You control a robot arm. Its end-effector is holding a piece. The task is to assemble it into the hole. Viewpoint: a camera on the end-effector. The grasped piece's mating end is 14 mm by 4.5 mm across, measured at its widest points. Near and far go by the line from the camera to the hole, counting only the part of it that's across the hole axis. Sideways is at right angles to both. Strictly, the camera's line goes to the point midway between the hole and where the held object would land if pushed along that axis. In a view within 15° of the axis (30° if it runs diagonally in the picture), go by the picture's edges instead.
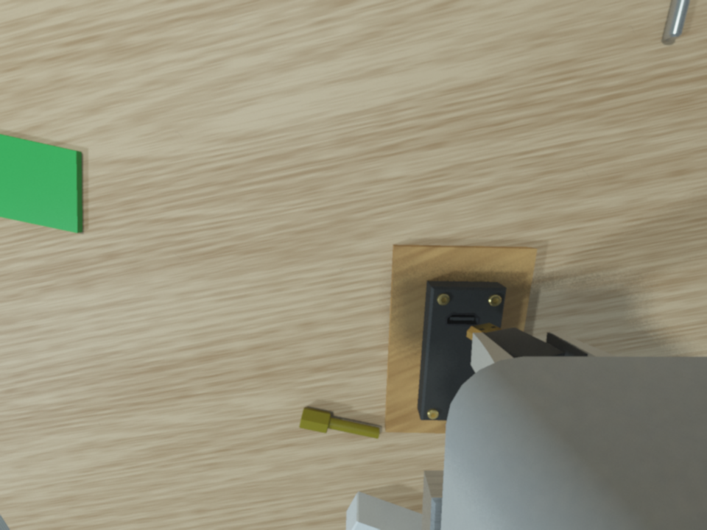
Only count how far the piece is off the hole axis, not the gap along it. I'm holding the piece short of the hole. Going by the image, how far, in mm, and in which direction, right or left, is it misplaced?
3.0 mm, right
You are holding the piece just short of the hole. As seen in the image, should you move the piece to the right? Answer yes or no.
No
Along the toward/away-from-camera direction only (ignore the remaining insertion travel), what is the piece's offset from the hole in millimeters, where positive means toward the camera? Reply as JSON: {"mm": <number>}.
{"mm": -3.0}
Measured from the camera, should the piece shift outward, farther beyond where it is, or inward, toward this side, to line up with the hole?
Inward
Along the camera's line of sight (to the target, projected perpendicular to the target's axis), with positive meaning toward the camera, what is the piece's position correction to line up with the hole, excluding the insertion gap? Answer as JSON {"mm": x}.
{"mm": 3.0}
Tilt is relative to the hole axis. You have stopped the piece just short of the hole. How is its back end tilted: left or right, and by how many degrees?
Right, 16.0°
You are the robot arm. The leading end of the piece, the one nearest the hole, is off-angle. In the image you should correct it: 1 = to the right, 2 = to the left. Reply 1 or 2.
1
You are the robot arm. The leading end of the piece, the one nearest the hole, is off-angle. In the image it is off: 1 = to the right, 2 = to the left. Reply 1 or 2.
2
